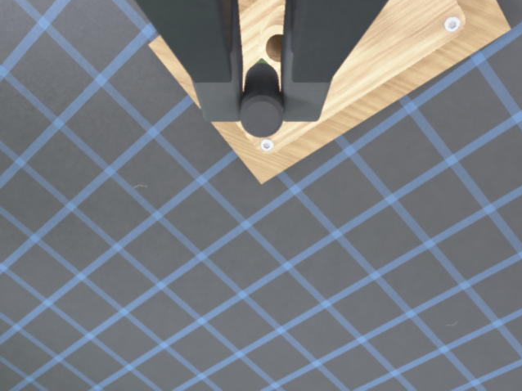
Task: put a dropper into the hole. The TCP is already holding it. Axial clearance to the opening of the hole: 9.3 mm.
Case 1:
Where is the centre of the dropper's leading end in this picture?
(261, 60)
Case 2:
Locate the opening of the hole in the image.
(279, 48)
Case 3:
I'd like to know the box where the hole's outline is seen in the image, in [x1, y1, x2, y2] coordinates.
[265, 33, 293, 62]
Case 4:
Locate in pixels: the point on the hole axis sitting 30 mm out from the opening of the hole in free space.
(271, 72)
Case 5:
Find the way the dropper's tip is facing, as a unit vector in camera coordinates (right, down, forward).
[0.00, -0.42, 0.91]
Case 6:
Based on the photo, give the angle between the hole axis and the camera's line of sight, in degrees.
14
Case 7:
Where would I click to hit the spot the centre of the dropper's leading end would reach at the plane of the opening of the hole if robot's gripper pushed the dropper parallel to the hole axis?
(264, 53)
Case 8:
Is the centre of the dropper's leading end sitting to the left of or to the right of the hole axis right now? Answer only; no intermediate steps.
Left
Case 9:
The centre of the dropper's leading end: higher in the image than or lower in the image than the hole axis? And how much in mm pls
2.0 mm lower
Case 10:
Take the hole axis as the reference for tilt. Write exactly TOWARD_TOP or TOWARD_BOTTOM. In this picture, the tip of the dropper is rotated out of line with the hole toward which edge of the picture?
TOWARD_BOTTOM
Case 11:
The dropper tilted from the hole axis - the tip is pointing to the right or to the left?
Left
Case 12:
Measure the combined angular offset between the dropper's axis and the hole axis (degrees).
7
